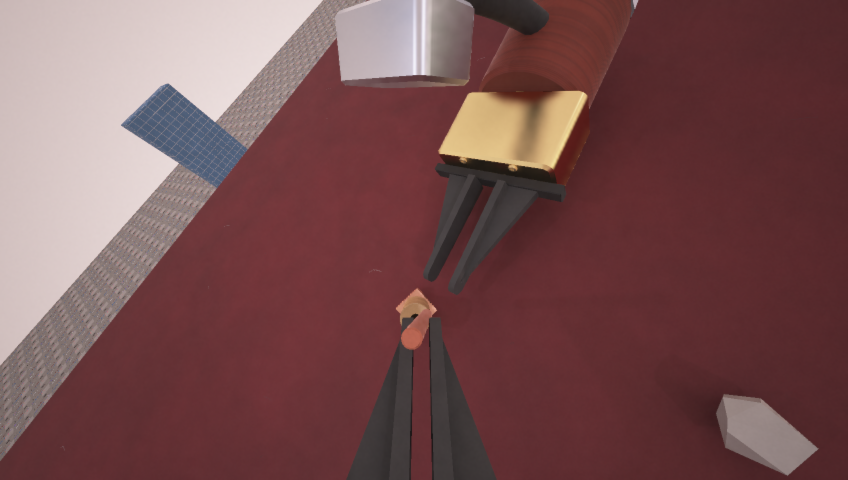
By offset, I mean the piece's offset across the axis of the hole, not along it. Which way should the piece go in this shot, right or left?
It should go left.
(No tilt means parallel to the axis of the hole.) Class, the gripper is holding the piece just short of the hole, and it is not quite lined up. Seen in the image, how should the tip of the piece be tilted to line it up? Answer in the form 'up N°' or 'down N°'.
up 6°
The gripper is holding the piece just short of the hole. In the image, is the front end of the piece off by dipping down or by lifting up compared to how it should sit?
down
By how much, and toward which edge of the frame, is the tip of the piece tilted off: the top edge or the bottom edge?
6° toward the bottom edge
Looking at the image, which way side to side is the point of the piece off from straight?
Right
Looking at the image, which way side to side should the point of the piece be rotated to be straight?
Left
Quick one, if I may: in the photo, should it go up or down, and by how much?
Down, 7.6 mm
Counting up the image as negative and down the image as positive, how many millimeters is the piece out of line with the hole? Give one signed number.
-7.6 mm
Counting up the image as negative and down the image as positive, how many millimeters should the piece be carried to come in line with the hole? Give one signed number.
+7.6 mm
